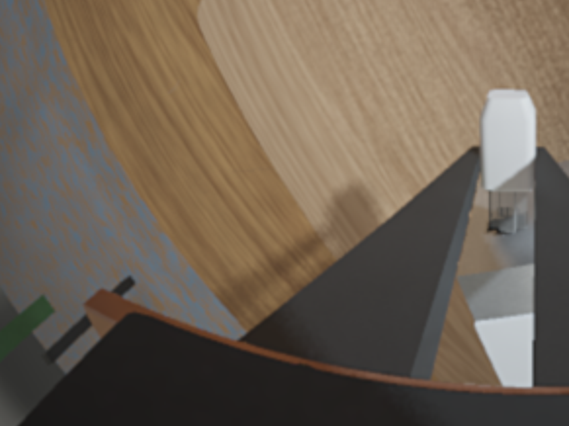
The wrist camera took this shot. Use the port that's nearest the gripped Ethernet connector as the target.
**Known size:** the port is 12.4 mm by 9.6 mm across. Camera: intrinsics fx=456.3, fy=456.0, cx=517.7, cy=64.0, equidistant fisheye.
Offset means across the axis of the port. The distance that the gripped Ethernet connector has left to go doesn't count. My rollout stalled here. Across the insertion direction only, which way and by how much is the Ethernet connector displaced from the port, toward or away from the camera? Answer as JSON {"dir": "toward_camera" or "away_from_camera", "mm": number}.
{"dir": "toward_camera", "mm": 3}
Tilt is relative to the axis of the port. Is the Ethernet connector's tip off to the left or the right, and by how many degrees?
The left, 14°
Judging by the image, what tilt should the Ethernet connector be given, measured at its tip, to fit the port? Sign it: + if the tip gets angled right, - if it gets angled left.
14°
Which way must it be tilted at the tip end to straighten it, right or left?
right
